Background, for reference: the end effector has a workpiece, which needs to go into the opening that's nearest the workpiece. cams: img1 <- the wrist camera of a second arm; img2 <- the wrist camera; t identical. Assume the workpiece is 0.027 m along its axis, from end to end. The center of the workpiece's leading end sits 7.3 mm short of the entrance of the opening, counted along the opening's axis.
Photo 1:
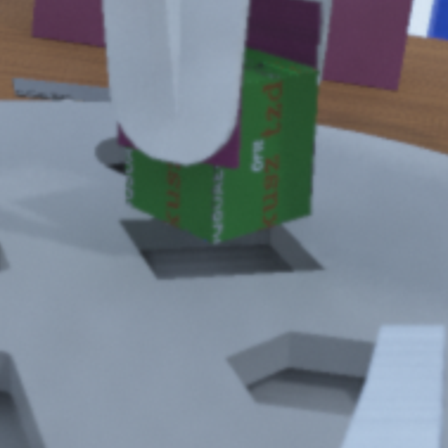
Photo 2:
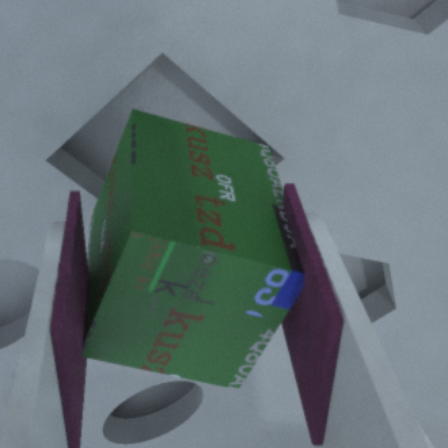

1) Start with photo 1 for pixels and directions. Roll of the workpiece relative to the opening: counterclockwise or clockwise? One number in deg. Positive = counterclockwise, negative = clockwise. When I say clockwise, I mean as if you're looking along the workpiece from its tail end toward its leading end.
+25
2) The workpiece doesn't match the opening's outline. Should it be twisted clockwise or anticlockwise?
clockwise
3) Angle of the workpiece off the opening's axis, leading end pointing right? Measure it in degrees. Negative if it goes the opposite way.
+1
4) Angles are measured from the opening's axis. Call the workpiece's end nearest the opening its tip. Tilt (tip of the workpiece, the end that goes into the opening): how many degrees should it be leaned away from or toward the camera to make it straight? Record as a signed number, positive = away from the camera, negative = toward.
-2°
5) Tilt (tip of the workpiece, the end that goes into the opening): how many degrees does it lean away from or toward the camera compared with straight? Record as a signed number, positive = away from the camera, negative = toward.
2°
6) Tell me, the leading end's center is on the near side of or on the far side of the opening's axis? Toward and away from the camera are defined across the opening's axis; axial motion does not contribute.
Near side
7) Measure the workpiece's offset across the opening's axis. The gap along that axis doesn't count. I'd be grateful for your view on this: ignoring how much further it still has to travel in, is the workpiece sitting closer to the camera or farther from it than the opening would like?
closer
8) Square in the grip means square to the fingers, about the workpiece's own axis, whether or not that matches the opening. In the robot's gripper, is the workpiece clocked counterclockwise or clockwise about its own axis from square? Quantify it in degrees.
Clockwise, 20°
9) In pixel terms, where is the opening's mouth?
(219, 244)
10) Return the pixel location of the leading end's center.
(219, 210)
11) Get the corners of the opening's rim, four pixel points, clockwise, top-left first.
(117, 219), (271, 214), (326, 270), (157, 280)
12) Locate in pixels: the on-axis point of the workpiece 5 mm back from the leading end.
(220, 183)
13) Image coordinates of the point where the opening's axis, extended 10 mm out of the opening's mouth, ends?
(222, 191)
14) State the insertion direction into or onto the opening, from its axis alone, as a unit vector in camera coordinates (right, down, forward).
[-0.12, 0.93, 0.36]
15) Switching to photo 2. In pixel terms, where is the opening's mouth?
(164, 159)
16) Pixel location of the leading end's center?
(176, 182)
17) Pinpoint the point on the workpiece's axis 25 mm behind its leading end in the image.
(188, 307)
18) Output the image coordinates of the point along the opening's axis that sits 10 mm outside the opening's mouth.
(164, 196)
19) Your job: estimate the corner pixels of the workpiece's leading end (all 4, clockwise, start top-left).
(132, 108), (268, 146), (215, 247), (91, 216)
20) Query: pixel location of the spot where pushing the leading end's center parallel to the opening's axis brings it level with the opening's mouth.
(175, 156)
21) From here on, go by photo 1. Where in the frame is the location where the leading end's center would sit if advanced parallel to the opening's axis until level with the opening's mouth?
(217, 248)
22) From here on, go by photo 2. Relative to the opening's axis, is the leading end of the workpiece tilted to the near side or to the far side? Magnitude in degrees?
Near side, 1°
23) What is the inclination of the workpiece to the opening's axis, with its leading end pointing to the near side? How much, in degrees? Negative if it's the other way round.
+1
